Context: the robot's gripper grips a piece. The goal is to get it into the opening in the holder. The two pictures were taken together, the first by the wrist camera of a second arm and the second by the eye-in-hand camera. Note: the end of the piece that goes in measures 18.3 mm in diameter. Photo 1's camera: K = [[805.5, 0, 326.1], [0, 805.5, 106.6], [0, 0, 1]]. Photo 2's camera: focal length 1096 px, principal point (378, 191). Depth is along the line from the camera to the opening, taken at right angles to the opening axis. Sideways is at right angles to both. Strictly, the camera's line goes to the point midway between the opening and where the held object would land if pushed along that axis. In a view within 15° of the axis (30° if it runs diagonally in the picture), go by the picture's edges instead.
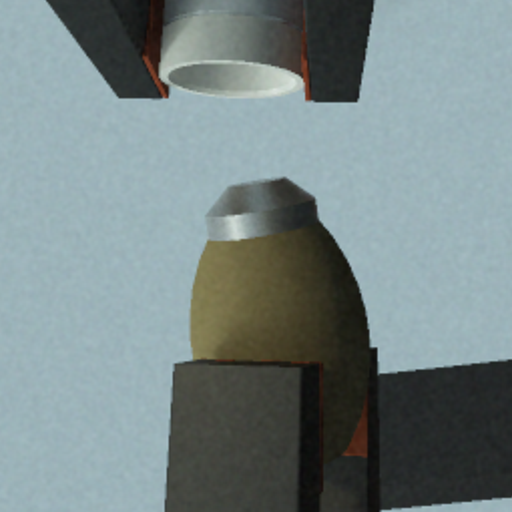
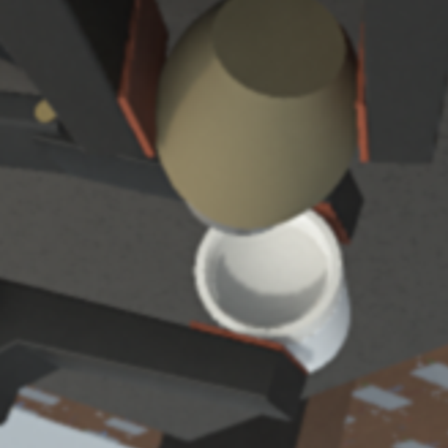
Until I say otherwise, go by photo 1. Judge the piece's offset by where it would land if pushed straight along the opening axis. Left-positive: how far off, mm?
-5 mm

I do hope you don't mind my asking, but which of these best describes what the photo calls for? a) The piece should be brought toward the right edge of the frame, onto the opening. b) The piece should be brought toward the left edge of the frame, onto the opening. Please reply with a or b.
b

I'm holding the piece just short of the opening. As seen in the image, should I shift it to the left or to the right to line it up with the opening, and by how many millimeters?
To the left, 5 mm

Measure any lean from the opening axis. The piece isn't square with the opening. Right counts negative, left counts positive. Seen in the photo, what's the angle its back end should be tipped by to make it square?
12°

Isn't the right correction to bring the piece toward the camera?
No

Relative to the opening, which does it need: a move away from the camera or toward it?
away

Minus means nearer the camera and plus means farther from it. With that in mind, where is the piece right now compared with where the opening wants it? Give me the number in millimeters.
-6 mm

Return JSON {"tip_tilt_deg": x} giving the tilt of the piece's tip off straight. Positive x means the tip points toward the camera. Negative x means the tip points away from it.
{"tip_tilt_deg": 11}

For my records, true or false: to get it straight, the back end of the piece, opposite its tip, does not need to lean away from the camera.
True

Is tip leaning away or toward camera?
toward
